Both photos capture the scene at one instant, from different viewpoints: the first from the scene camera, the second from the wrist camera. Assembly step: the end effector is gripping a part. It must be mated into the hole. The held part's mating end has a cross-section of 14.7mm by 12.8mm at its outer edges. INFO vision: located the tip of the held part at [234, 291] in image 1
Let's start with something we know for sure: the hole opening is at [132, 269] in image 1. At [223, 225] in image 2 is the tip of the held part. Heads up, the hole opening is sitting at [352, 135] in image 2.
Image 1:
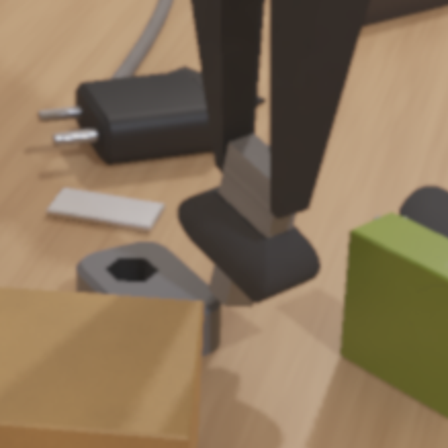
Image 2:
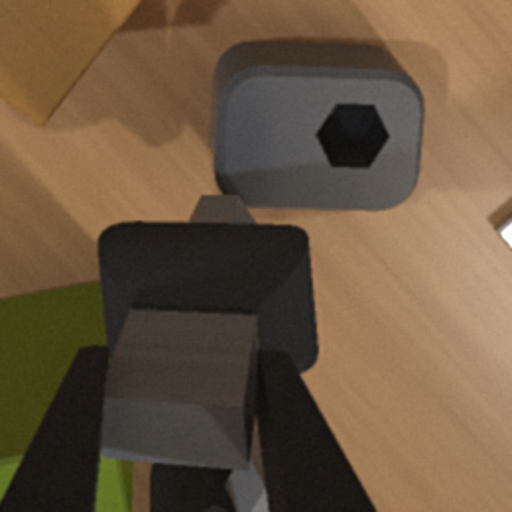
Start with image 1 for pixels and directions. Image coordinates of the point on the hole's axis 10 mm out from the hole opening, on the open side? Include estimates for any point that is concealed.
[132, 238]
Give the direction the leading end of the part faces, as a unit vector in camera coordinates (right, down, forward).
[-0.12, 0.80, 0.58]
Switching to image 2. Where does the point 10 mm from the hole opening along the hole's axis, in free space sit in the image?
[367, 163]
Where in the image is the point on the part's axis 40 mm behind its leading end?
[179, 400]
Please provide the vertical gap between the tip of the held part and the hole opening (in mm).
1.9 mm
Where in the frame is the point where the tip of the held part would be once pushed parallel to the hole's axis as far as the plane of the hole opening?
[222, 219]
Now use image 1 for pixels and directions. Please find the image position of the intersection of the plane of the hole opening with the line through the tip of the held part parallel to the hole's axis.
[234, 297]
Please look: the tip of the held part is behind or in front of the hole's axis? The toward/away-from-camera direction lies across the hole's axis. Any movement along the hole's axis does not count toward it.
In front
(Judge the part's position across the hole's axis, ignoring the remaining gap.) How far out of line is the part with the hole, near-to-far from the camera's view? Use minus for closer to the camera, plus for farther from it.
-12.1 mm
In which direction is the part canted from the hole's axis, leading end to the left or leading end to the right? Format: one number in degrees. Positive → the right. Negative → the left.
-8
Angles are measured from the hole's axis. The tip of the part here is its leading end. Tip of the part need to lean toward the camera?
Yes
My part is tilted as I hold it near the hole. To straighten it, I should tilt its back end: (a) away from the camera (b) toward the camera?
a
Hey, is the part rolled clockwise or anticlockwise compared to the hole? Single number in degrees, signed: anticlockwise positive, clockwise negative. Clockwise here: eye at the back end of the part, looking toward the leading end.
9
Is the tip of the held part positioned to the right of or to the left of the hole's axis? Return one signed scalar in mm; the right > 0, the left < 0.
28.0
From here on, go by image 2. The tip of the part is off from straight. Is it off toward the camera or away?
away
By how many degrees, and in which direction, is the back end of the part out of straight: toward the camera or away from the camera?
5°, toward the camera
